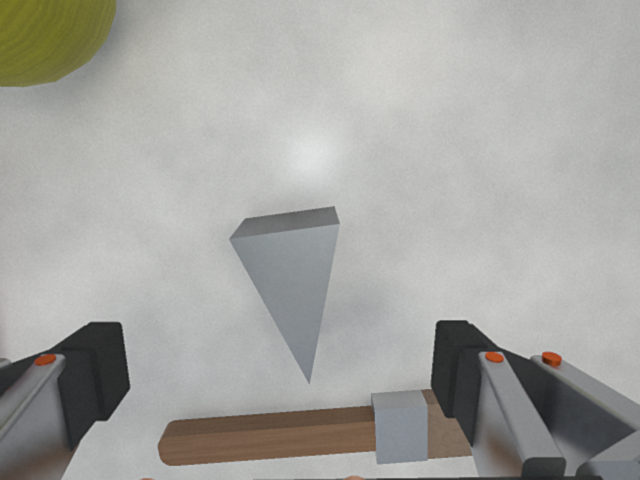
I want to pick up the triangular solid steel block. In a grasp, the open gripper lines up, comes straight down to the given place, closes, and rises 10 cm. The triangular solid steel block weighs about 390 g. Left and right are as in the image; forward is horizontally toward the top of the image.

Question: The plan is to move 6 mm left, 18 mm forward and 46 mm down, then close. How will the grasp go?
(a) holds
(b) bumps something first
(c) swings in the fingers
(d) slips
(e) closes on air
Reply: a
